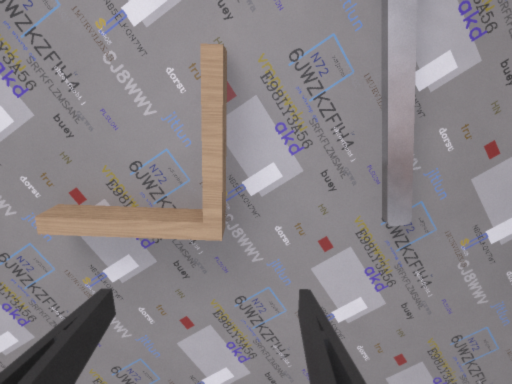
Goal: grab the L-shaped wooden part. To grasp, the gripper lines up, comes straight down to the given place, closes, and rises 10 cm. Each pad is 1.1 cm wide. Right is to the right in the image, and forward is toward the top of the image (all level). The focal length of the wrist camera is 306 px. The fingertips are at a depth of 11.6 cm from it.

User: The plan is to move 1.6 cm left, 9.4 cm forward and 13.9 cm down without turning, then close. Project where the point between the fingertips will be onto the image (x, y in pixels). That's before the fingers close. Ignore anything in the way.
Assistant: [207, 69]

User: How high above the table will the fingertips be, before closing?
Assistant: 1.2 cm

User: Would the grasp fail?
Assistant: No
